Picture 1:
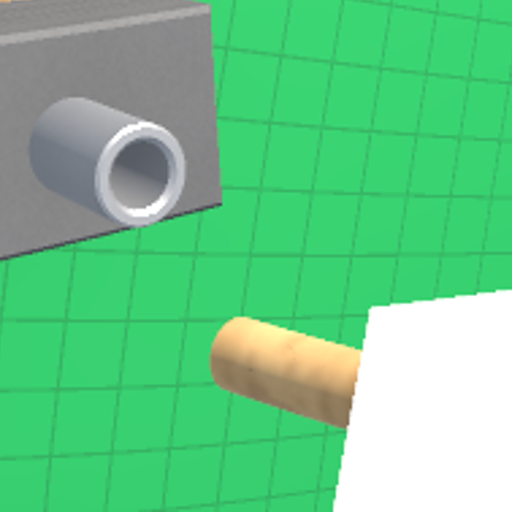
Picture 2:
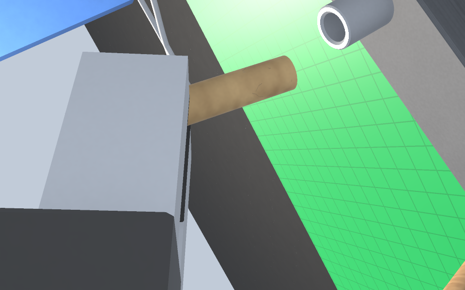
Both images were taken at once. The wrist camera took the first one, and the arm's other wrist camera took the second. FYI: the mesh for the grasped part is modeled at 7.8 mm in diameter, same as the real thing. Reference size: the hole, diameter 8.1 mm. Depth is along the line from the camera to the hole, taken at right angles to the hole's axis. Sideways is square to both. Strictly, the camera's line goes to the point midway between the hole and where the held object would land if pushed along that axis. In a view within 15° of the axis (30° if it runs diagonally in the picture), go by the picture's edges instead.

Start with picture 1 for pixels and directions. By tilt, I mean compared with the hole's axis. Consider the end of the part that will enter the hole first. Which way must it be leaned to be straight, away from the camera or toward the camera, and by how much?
Away from the camera, 8°
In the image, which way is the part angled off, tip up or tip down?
Tip down
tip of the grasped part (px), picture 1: (236, 354)
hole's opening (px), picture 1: (143, 176)
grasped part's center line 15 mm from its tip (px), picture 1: (354, 390)
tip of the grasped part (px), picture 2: (287, 72)
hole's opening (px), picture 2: (332, 28)
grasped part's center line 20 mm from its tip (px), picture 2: (204, 100)
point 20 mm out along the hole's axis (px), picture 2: (273, 61)
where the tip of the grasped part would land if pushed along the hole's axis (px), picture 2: (369, 26)
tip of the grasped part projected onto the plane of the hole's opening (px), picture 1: (104, 284)
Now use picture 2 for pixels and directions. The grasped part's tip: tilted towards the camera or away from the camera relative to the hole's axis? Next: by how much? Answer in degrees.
towards, 3°
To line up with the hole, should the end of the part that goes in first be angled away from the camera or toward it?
away
